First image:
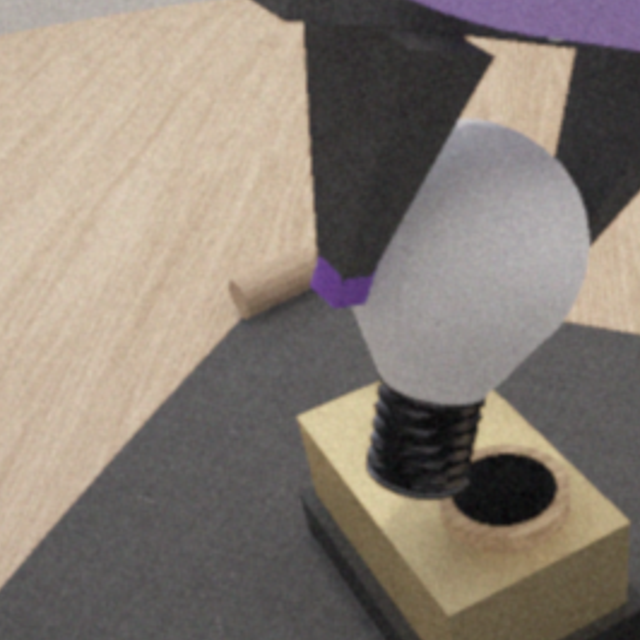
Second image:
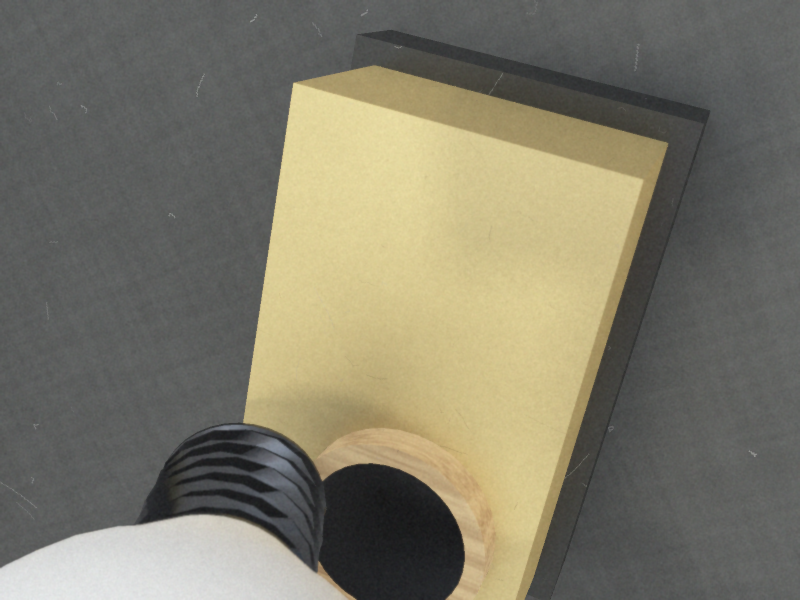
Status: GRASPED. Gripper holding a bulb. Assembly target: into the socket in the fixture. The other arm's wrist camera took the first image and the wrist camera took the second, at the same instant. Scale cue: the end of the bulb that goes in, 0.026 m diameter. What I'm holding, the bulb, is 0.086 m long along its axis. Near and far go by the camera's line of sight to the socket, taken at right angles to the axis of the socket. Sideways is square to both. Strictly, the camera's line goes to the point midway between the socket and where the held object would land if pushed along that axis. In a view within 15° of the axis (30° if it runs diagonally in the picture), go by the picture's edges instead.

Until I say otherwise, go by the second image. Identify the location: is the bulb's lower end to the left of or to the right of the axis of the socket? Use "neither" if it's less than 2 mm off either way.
Left
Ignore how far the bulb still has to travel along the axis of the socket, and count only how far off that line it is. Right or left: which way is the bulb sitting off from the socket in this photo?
left
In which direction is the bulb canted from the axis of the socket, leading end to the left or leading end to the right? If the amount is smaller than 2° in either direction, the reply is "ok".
Left
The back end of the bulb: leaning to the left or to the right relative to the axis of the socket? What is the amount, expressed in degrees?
Right, 17°
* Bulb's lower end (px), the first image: (415, 474)
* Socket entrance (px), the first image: (504, 488)
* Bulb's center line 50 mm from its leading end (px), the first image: (454, 281)
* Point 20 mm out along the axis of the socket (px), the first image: (498, 428)
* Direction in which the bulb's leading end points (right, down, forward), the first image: [-0.20, 0.87, 0.46]
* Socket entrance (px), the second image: (383, 540)
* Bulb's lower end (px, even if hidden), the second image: (242, 494)
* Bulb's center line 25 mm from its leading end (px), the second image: (211, 598)
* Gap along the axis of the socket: 11 mm
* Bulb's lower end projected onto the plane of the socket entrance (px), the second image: (277, 461)
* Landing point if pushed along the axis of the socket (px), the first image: (420, 506)
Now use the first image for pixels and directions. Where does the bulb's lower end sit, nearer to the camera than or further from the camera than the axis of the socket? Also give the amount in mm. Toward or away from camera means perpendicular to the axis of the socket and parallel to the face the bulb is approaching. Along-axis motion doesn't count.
Nearer, 3 mm
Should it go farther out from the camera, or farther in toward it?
Farther out from the camera, 3 mm.
